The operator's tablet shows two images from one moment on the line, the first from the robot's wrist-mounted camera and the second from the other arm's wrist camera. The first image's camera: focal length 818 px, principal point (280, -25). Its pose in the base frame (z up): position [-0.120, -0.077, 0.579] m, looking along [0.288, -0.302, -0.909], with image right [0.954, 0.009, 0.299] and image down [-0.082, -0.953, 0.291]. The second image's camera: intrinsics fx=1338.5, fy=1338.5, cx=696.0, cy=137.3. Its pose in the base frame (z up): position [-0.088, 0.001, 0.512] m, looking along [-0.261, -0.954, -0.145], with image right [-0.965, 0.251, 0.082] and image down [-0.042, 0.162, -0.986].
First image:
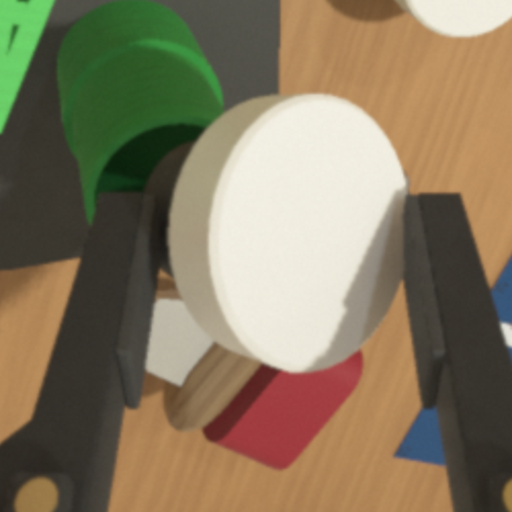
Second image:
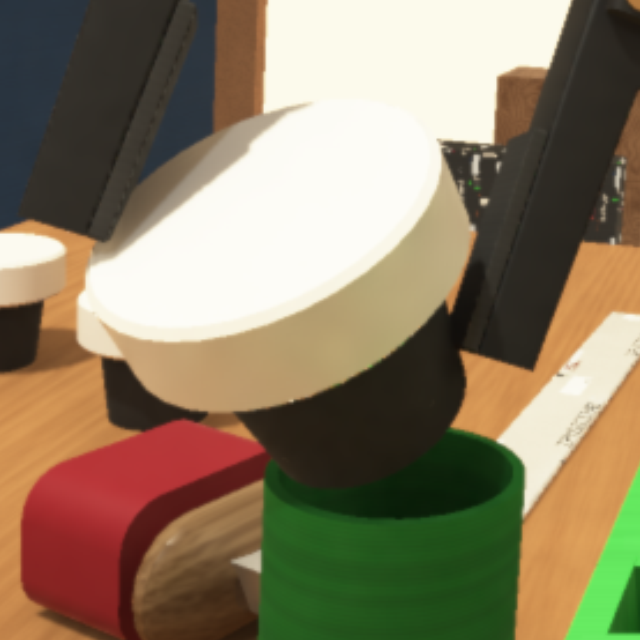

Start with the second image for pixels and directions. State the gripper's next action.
Swing the held part's back end 22° to the right and 25° further from the camera, pivoting on its leading end. Move the held part 3.8 mm to the right and 0.9 mm further from the camera. Then push it straight in.
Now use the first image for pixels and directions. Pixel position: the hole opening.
(171, 192)
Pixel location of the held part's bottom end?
(200, 210)
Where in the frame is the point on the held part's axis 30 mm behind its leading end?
(307, 226)
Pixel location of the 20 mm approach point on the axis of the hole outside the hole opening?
(192, 255)
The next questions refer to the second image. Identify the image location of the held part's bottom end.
(369, 407)
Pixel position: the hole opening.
(397, 469)
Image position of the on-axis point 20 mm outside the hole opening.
(405, 317)
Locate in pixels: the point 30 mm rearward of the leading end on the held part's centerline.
(275, 227)
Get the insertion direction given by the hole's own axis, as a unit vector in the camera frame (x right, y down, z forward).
[-0.08, 0.99, 0.15]
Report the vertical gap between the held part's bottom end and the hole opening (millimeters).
8.5 mm
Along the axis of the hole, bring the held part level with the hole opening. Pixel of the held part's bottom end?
(366, 472)
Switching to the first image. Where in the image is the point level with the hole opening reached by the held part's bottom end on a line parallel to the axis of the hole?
(191, 185)
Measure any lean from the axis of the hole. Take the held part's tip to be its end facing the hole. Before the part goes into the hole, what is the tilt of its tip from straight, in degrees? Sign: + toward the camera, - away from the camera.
-17°
